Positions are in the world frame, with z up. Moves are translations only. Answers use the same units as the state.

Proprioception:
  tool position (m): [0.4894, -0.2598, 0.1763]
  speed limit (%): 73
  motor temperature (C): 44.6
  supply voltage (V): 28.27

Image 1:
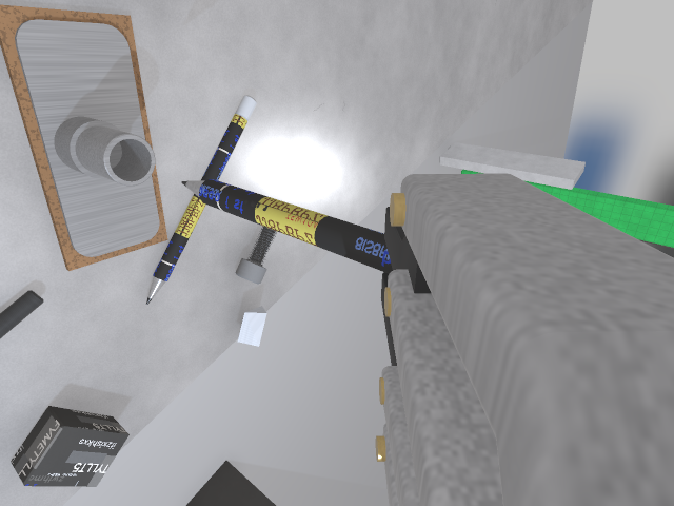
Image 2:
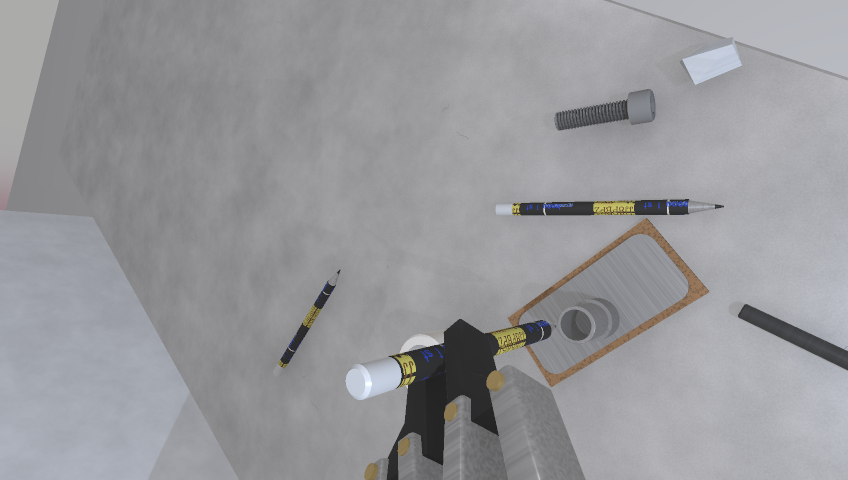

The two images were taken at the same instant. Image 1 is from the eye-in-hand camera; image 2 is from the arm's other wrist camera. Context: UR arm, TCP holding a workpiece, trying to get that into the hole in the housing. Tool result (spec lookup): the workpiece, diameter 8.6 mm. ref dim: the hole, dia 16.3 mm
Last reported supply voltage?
28.27 V
